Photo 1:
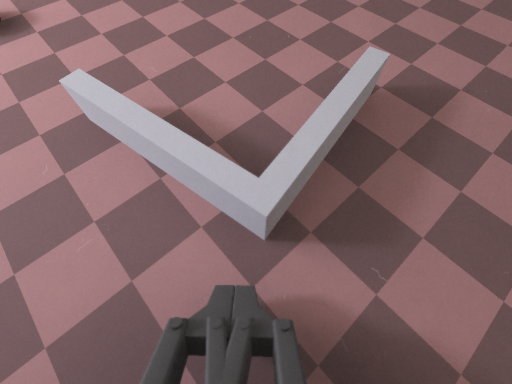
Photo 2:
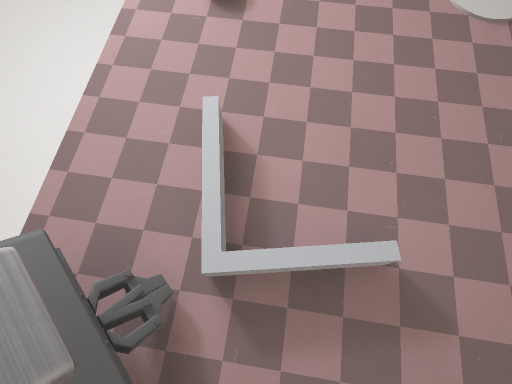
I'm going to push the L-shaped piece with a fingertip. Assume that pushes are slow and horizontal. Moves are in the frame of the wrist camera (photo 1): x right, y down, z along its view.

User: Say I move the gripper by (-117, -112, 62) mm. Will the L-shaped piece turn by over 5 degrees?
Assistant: No
